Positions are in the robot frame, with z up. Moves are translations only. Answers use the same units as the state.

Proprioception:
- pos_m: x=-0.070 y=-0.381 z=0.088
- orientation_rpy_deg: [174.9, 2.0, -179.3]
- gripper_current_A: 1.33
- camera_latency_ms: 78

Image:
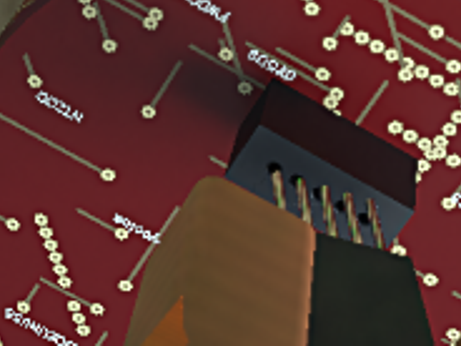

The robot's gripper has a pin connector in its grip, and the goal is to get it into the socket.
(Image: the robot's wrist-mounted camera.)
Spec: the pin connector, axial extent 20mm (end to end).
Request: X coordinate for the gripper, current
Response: -0.070
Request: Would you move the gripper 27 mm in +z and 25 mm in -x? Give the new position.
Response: x=-0.095 y=-0.381 z=0.115
